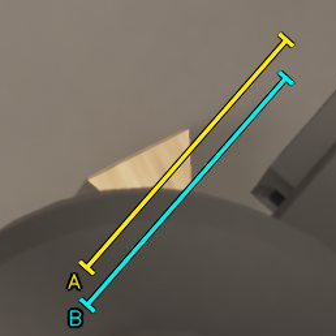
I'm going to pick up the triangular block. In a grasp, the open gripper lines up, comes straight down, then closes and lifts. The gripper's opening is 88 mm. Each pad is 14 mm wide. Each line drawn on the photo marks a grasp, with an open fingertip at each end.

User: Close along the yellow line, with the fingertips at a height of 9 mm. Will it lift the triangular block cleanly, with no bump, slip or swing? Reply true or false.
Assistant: true
